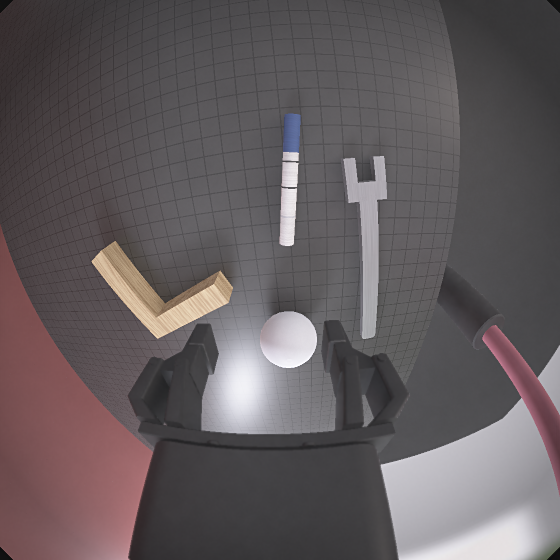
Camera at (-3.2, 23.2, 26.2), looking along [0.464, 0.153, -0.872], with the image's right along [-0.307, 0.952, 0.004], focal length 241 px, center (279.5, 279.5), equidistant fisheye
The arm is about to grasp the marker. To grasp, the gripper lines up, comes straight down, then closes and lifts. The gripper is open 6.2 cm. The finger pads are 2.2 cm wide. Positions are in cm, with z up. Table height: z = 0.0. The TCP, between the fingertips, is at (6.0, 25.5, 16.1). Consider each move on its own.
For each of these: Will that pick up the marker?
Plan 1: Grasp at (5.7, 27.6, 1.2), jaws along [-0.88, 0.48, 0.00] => No
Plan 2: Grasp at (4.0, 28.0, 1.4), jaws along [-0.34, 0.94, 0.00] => No
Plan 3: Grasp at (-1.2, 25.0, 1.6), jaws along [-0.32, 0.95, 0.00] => No
